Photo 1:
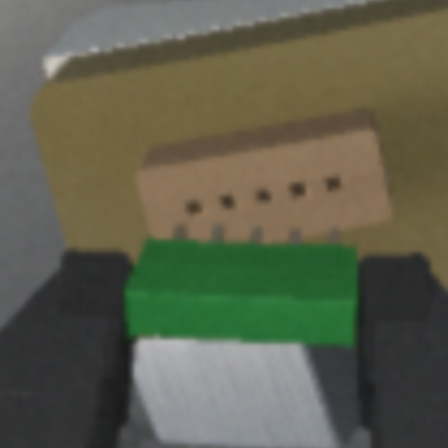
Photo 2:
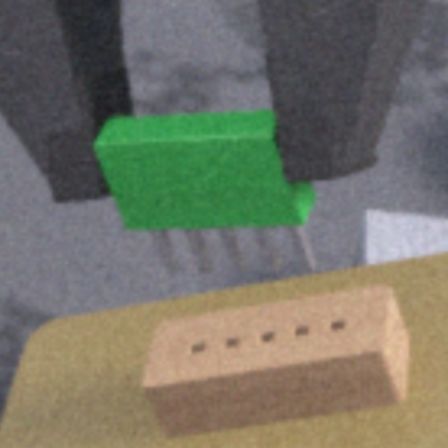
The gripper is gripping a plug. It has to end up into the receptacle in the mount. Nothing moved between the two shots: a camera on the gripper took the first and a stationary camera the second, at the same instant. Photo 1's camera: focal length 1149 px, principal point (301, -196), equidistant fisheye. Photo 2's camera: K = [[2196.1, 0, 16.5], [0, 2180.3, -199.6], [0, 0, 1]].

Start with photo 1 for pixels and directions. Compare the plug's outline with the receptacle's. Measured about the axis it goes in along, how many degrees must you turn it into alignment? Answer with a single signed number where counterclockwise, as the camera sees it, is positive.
+12 degrees
